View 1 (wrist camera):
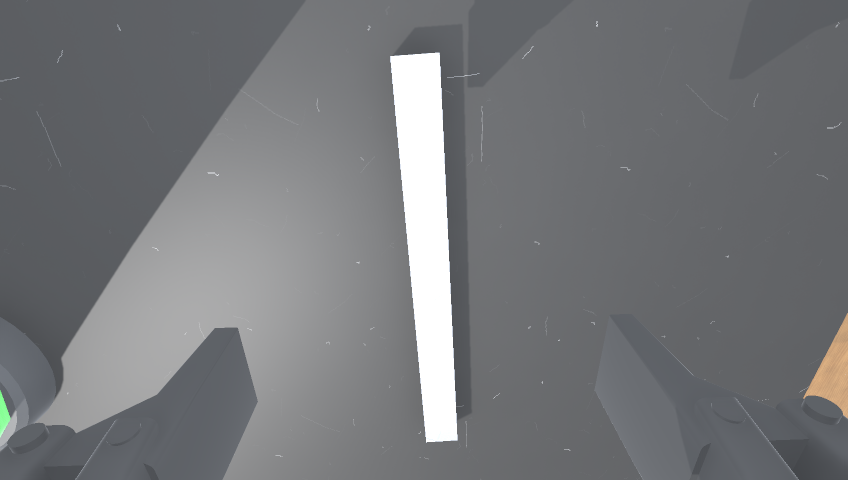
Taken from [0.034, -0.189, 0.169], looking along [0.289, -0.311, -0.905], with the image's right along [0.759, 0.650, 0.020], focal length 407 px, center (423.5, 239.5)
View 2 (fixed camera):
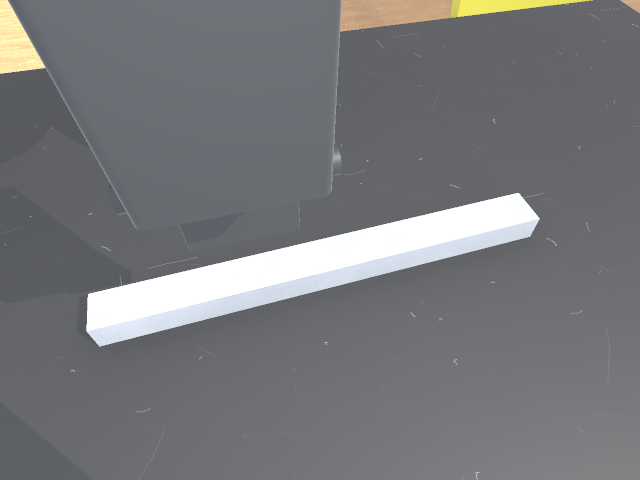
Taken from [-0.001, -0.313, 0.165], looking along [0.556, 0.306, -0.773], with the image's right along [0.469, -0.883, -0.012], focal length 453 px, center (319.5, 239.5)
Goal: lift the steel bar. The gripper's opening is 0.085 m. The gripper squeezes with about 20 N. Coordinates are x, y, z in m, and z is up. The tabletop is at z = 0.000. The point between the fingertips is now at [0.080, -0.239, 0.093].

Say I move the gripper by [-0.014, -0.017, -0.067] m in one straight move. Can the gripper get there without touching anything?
Yes
